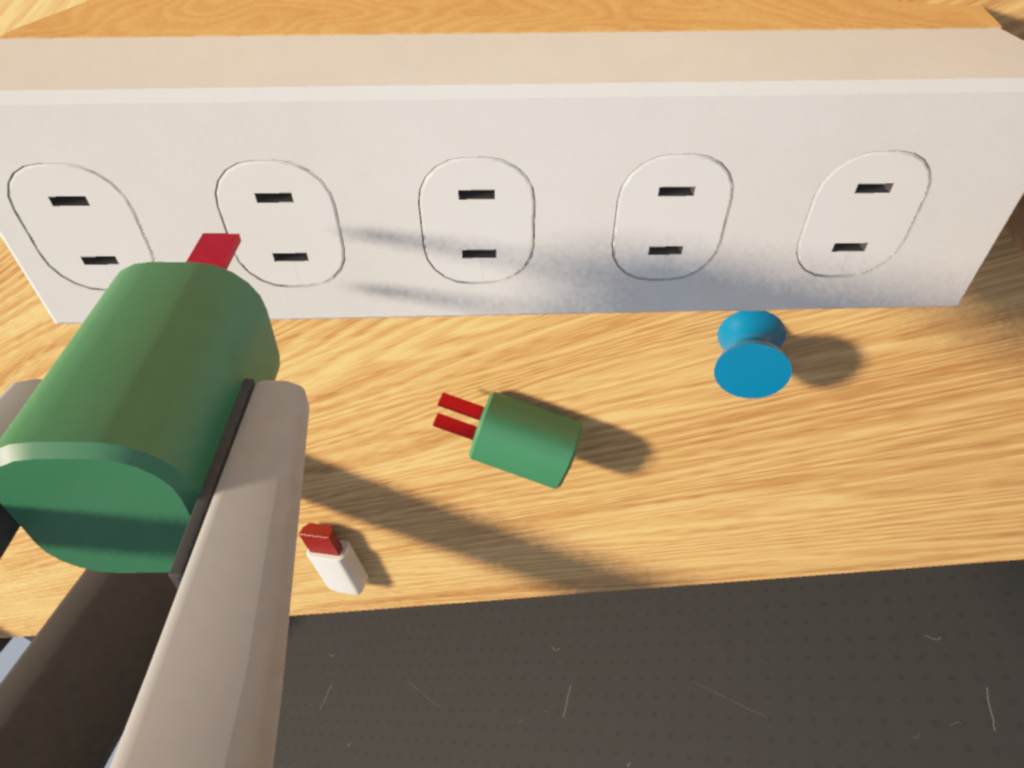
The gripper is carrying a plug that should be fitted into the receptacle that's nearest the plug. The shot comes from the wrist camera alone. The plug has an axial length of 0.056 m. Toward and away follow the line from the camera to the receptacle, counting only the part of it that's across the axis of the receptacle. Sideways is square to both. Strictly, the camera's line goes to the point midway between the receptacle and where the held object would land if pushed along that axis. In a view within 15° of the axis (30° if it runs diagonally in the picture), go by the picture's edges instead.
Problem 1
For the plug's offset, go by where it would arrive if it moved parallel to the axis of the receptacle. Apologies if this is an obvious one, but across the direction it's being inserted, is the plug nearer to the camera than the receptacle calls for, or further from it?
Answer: further
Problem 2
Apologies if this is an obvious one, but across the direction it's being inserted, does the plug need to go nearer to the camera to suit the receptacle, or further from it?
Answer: nearer
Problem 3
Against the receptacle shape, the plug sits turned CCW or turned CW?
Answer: CW
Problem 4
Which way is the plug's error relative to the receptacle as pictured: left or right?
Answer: Left
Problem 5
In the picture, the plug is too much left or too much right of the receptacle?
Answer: Too much left
